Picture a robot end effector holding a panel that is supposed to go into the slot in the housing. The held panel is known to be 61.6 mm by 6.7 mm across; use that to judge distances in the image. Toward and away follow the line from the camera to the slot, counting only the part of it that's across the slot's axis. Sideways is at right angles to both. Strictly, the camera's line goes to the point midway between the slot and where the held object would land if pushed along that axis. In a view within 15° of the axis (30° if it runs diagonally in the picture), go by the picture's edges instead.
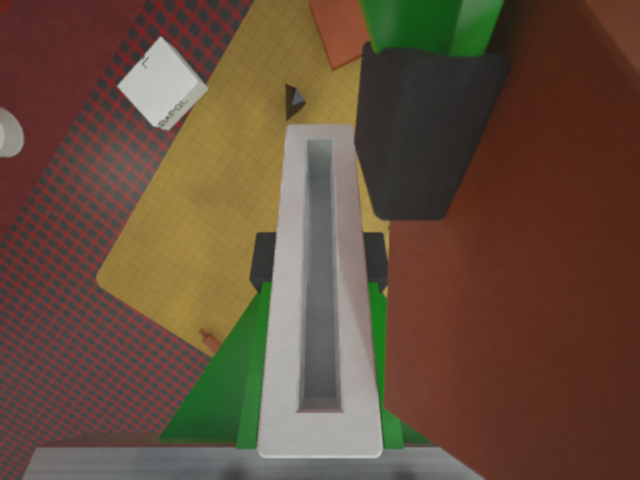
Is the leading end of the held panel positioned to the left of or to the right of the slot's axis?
Right

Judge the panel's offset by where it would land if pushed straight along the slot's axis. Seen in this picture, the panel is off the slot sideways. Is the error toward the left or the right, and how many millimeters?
Toward the right, 17 mm

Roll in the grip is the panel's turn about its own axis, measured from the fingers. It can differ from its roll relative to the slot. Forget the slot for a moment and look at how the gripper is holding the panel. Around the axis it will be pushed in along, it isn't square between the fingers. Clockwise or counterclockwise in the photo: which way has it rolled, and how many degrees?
clockwise, 9 degrees

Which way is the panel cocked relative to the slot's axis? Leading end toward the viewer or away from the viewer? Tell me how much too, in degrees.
0°

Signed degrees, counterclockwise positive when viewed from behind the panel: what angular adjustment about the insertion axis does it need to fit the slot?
+9

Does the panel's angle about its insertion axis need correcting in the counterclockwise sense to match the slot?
Yes.
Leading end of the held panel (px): (404, 241)
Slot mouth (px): (320, 238)
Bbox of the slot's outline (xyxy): [298, 138, 341, 409]
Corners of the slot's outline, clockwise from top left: (307, 138), (332, 138), (341, 409), (298, 409)
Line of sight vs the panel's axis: 32°
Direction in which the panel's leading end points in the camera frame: [0.00, 0.45, 0.89]
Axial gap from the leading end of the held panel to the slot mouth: 0 mm
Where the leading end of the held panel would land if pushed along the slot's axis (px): (404, 241)
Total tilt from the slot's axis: 0°
